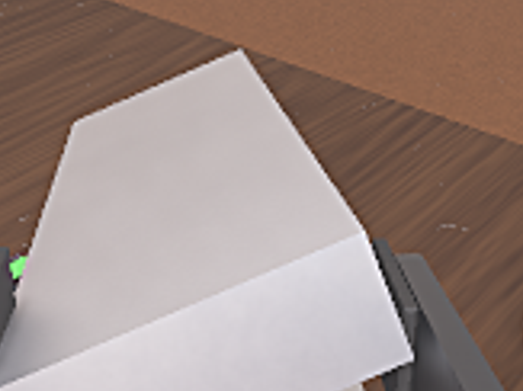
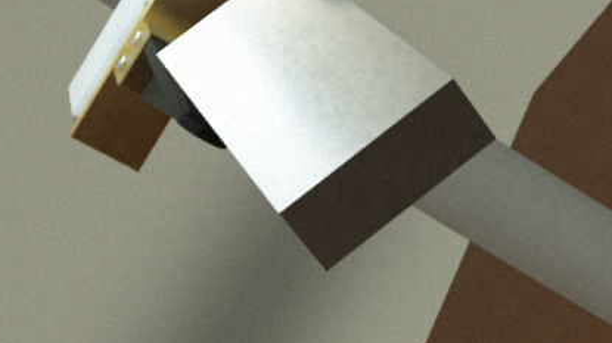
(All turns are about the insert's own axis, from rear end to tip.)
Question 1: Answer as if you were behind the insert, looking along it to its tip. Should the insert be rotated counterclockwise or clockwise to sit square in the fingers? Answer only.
Clockwise
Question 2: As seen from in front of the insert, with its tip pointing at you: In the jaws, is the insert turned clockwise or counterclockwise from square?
Clockwise
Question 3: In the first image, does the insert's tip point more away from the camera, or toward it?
Away
